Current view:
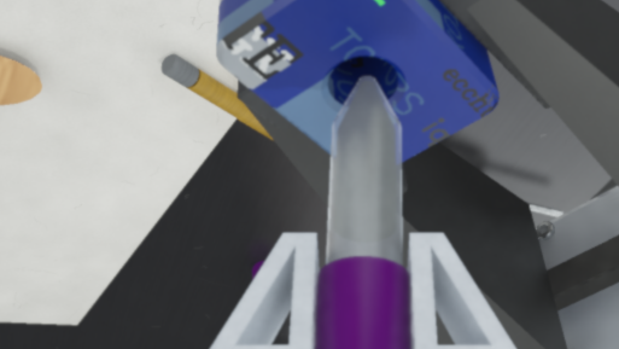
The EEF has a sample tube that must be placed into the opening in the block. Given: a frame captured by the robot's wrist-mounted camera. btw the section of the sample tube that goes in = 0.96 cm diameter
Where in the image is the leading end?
[367, 81]

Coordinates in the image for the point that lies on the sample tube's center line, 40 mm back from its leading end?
[363, 338]

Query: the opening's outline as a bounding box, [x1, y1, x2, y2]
[328, 60, 399, 113]

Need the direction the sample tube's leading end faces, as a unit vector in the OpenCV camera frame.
[0.02, -0.80, 0.60]

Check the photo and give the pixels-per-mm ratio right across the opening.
6.7

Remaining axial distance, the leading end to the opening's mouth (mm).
1.9 mm

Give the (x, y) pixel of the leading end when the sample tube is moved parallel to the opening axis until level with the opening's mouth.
[366, 72]

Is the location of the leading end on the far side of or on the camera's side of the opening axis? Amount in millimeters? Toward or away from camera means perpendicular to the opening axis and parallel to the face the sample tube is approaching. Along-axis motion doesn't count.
camera's side, 3.0 mm

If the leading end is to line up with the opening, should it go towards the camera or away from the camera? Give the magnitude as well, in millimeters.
away, 3.0 mm

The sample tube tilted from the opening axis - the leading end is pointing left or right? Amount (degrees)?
right, 6°

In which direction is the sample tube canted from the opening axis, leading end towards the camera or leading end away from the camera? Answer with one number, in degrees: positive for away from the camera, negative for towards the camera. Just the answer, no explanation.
-6

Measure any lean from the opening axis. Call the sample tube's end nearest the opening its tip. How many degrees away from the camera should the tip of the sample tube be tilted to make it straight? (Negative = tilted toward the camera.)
6°

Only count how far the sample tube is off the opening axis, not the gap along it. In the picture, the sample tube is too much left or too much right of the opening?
Too much right

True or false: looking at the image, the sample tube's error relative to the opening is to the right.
True
